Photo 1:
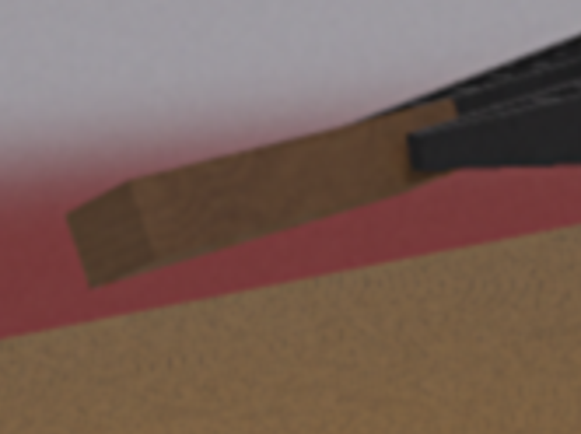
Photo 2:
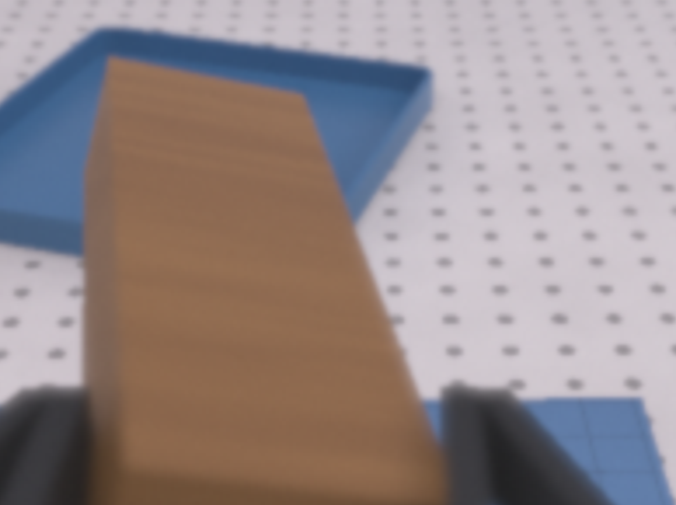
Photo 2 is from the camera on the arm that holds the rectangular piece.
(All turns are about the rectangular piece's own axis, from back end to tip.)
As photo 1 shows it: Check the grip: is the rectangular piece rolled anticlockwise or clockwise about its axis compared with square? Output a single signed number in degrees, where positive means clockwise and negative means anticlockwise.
-15.7
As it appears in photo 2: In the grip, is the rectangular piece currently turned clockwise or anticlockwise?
Clockwise
